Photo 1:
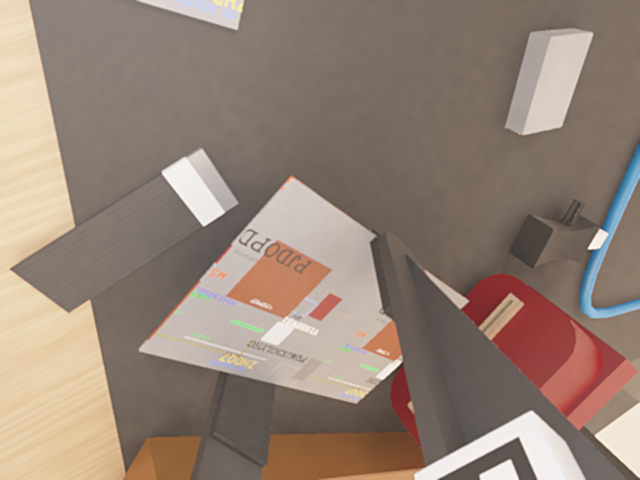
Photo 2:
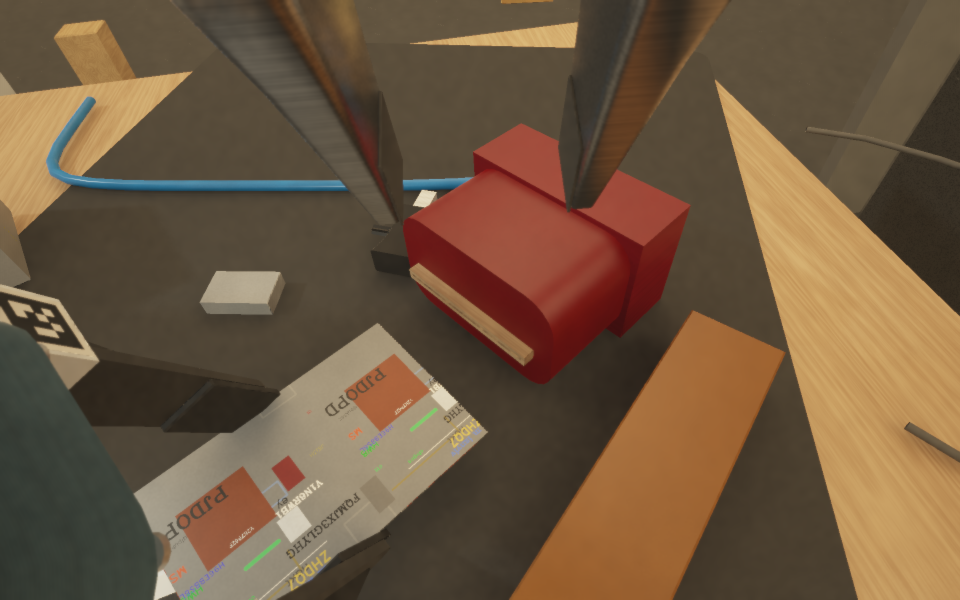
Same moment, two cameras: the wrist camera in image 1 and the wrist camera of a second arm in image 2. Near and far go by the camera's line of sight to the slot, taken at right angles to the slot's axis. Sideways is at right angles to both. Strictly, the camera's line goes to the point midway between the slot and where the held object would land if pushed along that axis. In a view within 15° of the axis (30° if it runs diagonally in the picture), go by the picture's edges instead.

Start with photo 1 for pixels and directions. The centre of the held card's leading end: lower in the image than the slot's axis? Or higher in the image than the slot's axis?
lower
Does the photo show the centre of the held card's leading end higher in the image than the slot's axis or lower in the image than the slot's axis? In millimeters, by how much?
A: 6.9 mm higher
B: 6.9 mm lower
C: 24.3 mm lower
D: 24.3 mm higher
B
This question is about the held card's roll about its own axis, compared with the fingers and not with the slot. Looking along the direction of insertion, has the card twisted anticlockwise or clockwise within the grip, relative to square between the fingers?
anticlockwise
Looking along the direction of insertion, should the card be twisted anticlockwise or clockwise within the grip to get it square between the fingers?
clockwise
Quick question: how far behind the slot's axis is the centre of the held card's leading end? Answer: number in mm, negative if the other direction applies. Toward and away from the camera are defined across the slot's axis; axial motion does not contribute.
6.0
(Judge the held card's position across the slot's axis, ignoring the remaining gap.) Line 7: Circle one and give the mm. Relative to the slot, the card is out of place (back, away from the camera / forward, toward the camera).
Back, away from the camera, 6.0 mm
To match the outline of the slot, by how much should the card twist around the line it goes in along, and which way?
Anticlockwise, 6°.
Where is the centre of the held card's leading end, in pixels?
(409, 353)
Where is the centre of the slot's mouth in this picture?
(461, 354)
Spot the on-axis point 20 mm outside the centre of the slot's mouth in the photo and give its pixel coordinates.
(436, 342)
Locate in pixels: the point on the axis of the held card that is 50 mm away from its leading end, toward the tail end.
(316, 313)
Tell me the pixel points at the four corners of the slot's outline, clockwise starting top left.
(508, 301), (511, 303), (416, 406), (414, 403)
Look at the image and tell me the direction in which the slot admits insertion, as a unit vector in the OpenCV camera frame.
[0.64, 0.38, 0.67]
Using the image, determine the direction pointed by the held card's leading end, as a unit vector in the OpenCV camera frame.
[0.64, 0.38, 0.67]
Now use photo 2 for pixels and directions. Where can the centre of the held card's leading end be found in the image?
(429, 374)
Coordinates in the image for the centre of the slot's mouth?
(462, 314)
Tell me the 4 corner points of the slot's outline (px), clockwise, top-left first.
(414, 275), (518, 356), (518, 358), (414, 277)
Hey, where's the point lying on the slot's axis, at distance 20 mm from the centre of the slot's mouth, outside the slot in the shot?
(418, 348)
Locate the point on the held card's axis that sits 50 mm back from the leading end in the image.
(294, 481)
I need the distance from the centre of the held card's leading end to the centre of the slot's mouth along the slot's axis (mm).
23.1 mm
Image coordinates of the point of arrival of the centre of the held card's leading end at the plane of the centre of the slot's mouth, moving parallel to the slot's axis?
(480, 333)
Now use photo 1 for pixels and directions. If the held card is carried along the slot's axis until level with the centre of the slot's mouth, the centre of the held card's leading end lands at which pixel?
(440, 366)
